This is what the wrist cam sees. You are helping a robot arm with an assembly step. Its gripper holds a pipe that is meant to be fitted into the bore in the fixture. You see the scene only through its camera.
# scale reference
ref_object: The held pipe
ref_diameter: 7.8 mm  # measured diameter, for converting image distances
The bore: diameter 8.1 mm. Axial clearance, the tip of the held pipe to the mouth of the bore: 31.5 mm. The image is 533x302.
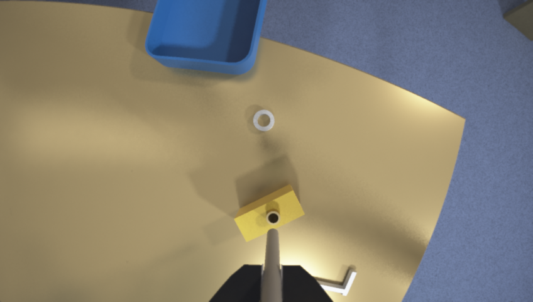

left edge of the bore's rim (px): (268, 218)
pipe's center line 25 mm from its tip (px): (272, 247)
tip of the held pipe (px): (272, 233)
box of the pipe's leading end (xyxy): [267, 228, 278, 239]
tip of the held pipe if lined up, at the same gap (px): (273, 230)
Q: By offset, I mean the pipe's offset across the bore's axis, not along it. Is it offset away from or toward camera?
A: Away
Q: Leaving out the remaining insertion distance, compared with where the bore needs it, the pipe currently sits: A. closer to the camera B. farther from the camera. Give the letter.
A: B
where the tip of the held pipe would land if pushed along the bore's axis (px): (272, 221)
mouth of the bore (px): (273, 218)
